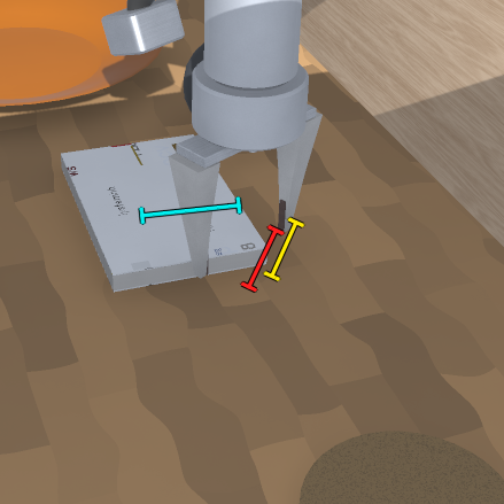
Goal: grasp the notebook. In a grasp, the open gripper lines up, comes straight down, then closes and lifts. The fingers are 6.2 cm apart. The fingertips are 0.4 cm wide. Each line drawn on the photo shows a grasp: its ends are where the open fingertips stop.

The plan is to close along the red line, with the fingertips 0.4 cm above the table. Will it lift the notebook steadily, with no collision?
No.
